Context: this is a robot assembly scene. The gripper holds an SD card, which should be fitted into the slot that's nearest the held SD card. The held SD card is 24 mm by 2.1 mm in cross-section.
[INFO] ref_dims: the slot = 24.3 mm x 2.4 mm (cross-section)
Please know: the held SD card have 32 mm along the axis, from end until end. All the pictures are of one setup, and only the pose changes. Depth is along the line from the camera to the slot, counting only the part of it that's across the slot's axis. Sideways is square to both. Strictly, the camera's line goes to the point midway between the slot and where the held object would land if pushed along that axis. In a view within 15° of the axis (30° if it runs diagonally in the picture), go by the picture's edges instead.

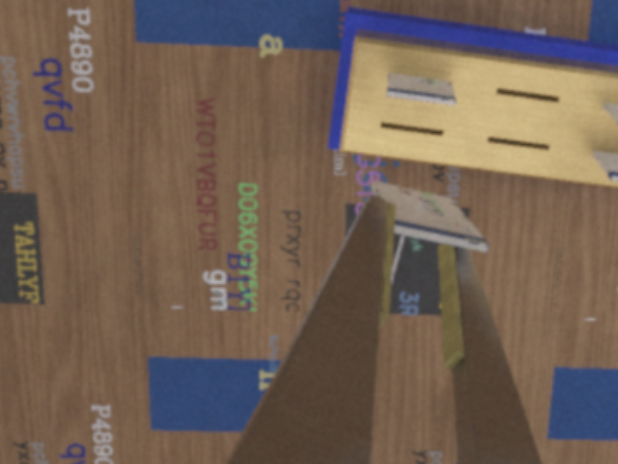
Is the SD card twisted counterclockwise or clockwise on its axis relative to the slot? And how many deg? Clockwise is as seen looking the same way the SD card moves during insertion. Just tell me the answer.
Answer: clockwise, 9°

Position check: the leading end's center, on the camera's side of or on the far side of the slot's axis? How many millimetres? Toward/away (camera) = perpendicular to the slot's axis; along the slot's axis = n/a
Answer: camera's side, 3 mm

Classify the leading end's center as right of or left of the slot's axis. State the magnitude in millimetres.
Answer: left, 1 mm

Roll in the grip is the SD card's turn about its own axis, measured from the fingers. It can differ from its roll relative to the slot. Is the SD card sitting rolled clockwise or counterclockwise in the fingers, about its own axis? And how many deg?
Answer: counterclockwise, 16°
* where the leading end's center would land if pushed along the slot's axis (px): (410, 122)

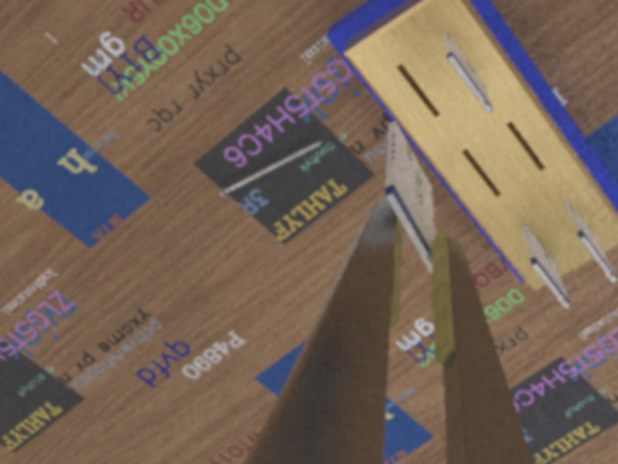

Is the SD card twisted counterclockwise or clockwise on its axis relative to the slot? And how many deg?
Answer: clockwise, 9°

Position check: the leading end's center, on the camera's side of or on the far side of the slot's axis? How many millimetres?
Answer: 0 mm

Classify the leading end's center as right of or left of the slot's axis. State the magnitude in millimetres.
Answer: left, 3 mm

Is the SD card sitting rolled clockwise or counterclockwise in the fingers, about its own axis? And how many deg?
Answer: clockwise, 30°
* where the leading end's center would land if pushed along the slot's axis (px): (409, 91)

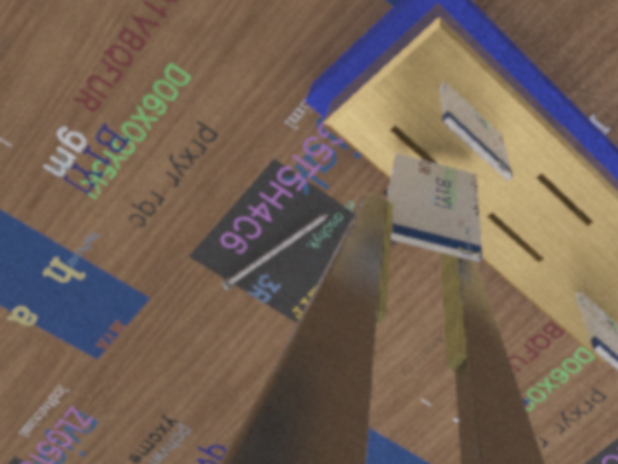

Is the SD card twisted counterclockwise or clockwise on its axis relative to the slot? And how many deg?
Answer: counterclockwise, 31°

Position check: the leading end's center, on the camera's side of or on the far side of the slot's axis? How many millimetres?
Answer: far side, 2 mm

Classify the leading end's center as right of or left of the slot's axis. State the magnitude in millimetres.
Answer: right, 4 mm

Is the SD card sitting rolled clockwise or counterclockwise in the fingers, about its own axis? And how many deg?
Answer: counterclockwise, 20°
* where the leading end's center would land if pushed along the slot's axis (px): (434, 159)

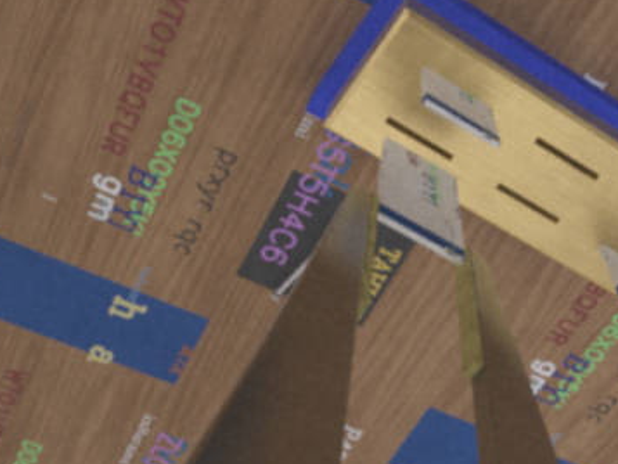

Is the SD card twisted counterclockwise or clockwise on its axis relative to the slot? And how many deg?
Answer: 0°

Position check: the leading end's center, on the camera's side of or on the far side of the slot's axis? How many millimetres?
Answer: 0 mm

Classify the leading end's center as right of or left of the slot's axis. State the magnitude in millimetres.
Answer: 0 mm

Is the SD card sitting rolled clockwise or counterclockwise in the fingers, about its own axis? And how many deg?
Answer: 0°
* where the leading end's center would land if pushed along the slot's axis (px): (419, 139)

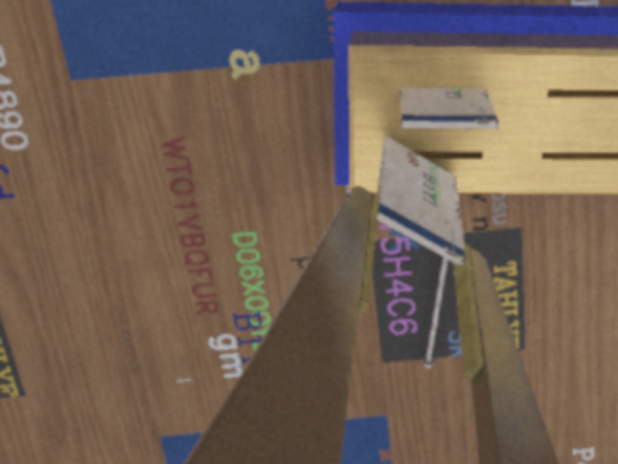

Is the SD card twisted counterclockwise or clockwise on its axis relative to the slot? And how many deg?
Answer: clockwise, 32°

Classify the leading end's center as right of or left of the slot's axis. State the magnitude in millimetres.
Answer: left, 6 mm

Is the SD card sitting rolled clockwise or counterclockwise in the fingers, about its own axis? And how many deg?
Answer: 0°
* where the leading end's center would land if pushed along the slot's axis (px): (419, 156)

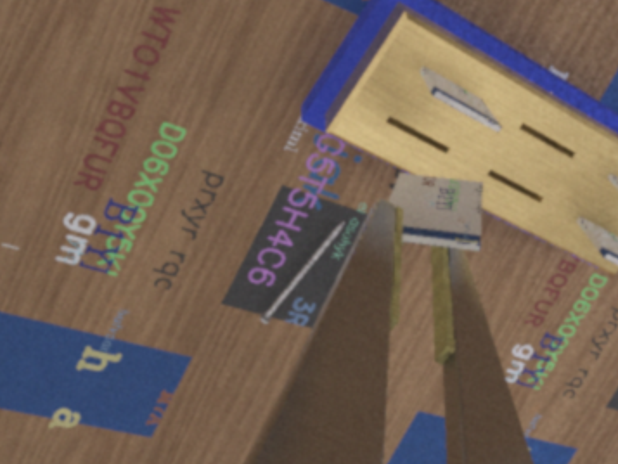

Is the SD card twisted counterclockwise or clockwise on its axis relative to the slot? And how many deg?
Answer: counterclockwise, 30°

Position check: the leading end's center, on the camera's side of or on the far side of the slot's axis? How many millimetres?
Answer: far side, 3 mm

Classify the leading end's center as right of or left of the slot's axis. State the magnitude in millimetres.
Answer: right, 1 mm

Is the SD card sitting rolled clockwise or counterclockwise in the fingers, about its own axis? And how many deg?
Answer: counterclockwise, 31°
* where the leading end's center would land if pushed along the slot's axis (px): (424, 142)

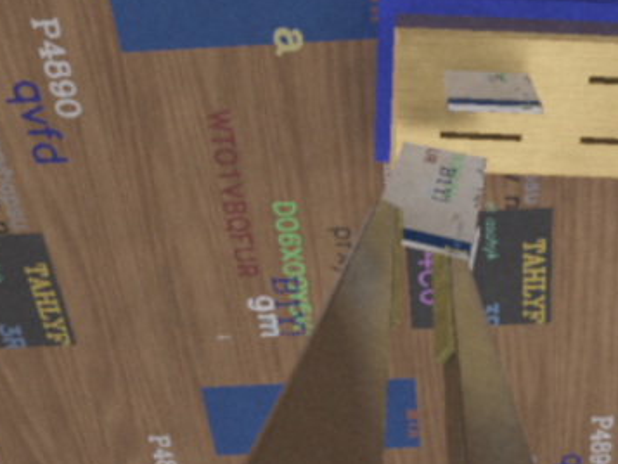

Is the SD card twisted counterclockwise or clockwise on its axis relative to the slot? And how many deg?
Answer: clockwise, 1°

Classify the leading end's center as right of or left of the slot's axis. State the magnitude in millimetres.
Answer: left, 11 mm

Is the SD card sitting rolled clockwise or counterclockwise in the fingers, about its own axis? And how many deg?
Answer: counterclockwise, 32°
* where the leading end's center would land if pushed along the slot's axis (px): (443, 136)

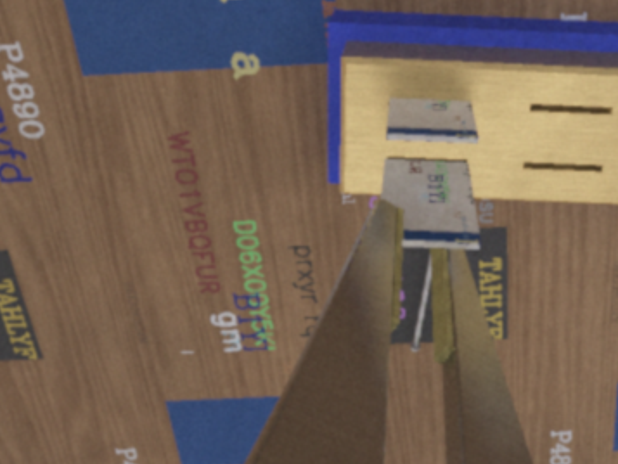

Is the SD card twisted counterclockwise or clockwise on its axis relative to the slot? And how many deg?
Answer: 0°

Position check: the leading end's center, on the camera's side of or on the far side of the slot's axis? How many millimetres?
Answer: camera's side, 5 mm

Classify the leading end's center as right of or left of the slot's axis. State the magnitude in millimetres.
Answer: 0 mm

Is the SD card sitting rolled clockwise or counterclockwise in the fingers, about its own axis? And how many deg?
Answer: counterclockwise, 31°
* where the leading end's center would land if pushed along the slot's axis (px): (425, 147)
